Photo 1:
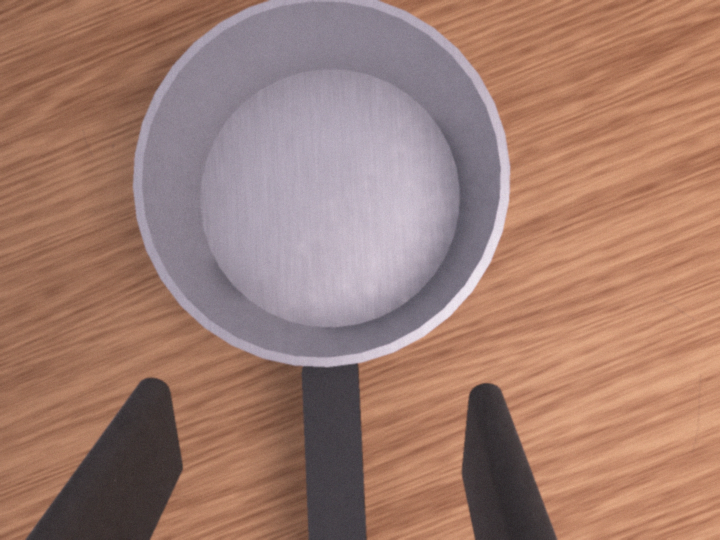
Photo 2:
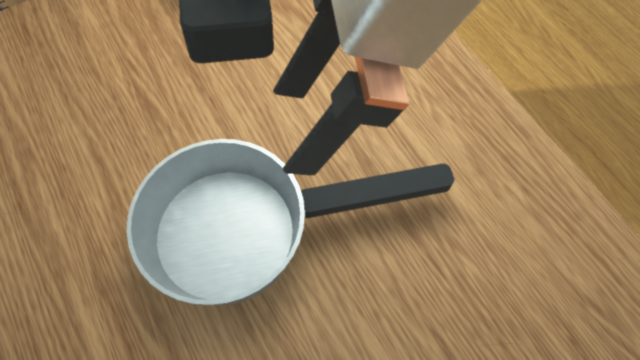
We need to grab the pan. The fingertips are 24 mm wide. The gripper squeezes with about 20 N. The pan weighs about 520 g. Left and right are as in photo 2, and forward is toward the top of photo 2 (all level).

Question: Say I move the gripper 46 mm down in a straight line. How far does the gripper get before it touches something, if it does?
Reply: All the way
